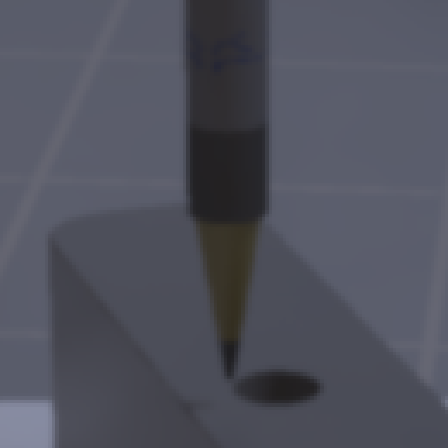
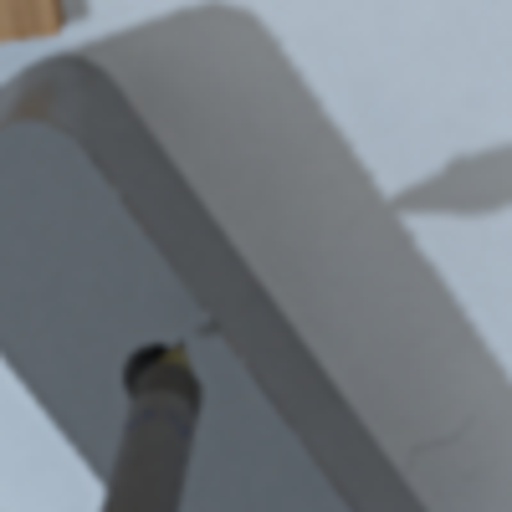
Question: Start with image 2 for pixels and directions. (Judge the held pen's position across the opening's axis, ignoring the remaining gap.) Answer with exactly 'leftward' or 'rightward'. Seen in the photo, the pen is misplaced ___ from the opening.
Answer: rightward

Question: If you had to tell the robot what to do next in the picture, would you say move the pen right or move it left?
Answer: I'd say move it left.

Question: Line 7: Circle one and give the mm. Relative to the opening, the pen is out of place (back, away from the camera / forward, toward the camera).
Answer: Forward, toward the camera, 6.1 mm
